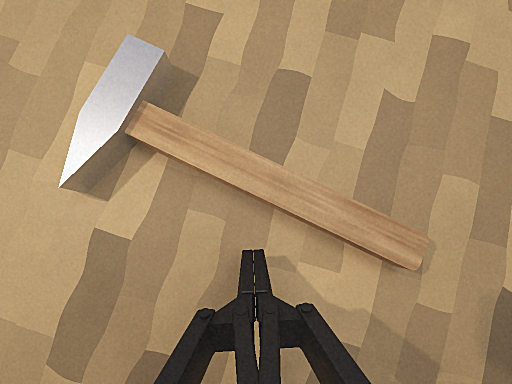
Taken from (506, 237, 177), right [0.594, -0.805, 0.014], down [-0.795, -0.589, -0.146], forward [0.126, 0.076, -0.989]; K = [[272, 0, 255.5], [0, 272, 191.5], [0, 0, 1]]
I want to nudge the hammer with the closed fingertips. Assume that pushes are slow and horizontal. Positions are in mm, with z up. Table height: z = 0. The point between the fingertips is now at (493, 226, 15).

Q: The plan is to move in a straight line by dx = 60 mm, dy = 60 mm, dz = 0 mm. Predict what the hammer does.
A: It slides, and turns counterclockwise by about 30° (seen from above).

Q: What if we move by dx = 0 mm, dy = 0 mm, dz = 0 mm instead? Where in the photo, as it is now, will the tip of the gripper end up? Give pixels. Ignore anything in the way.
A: (253, 262)

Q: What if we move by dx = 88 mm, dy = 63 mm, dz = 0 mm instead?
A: (256, 88)

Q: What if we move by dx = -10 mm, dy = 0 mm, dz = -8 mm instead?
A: (243, 275)
